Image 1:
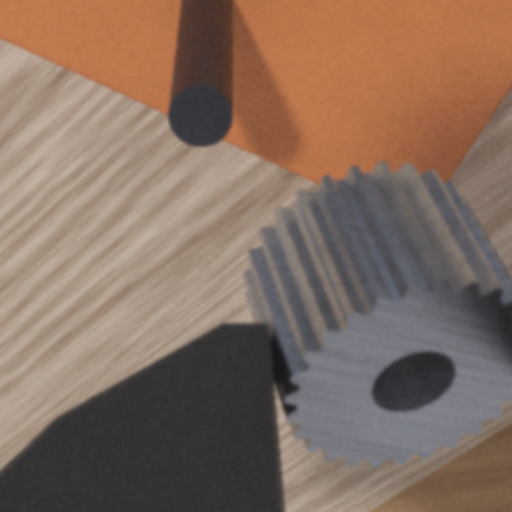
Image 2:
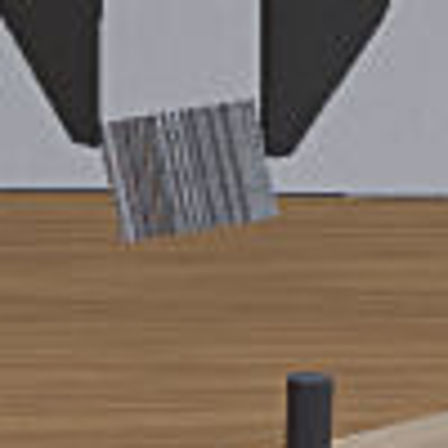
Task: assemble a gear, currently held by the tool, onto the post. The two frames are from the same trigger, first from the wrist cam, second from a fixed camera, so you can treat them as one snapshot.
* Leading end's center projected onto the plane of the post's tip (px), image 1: [342, 168]
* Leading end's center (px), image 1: [359, 261]
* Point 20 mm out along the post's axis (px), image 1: [196, 184]
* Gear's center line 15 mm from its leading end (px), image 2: [182, 144]
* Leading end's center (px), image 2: [200, 228]
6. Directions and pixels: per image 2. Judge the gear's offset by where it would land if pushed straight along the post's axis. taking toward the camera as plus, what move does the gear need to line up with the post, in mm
+4.8 mm
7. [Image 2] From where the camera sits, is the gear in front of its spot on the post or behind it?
behind
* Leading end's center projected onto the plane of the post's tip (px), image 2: [199, 364]
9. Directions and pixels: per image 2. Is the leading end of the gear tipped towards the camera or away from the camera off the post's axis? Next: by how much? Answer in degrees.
8° towards
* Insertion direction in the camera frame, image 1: [0.01, -0.62, 0.79]
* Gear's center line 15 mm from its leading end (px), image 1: [397, 346]
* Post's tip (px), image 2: [310, 377]
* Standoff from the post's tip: 2.55 cm
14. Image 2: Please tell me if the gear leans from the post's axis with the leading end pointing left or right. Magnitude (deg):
13° right
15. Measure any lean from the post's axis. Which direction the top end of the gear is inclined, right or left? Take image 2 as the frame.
It is inclined to the left.
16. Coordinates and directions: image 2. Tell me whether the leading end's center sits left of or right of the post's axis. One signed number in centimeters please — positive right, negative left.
-2.08
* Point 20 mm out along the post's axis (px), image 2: [313, 270]
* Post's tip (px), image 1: [200, 117]
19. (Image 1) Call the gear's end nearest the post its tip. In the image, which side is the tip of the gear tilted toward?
Left
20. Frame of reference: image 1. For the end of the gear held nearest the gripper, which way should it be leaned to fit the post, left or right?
left
